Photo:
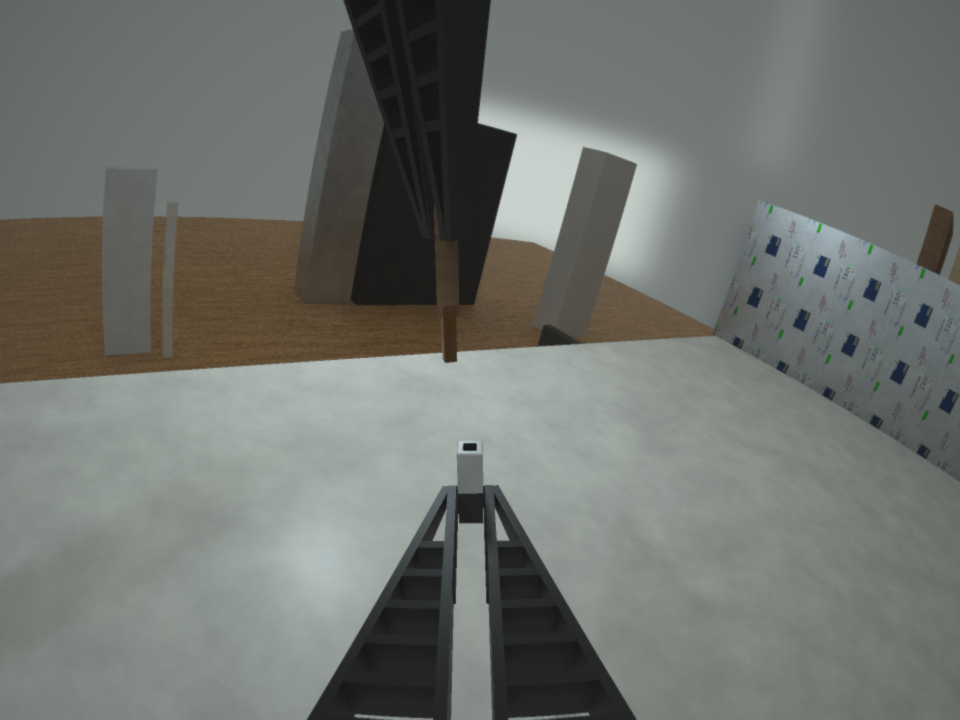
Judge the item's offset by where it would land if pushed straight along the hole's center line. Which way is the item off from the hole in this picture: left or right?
left

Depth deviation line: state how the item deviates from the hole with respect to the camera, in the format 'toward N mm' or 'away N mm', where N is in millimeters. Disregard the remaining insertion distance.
away 5.5 mm
